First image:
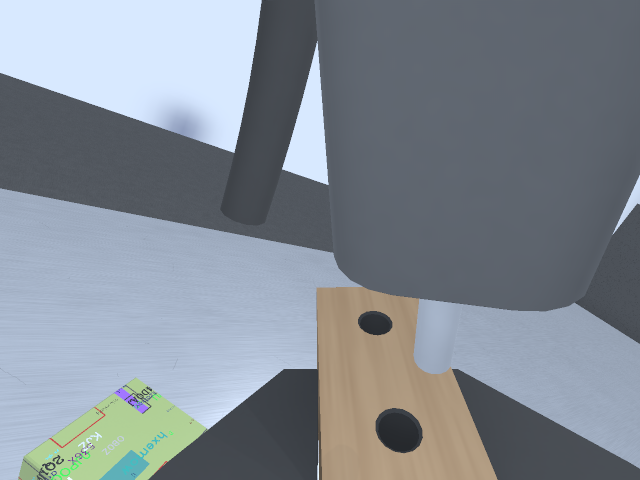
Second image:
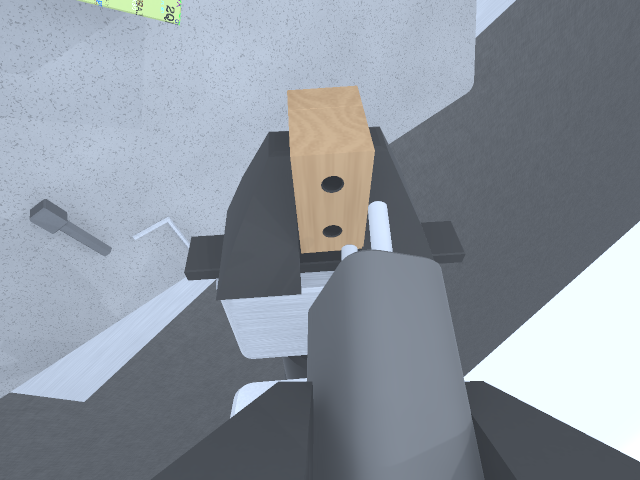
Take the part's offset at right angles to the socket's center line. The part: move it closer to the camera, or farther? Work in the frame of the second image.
Farther
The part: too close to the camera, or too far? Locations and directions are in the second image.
Too close
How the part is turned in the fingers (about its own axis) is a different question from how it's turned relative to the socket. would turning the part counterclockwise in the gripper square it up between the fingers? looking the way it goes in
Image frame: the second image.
yes
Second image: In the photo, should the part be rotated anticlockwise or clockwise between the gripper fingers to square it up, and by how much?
It should be rotated 17.1° anticlockwise between the fingers.
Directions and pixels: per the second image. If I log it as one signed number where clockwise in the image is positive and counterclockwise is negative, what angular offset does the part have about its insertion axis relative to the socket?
17.1°
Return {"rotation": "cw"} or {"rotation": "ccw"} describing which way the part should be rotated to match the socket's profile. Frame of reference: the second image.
{"rotation": "ccw"}
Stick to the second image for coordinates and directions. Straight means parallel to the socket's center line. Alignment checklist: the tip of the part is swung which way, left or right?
right
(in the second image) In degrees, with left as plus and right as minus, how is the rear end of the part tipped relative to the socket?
+5.4°
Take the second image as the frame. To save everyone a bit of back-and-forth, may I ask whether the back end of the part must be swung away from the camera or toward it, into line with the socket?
Toward
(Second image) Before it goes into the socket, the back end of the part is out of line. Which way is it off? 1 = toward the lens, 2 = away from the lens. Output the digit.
2
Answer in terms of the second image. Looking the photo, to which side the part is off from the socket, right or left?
Right
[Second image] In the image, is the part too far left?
No
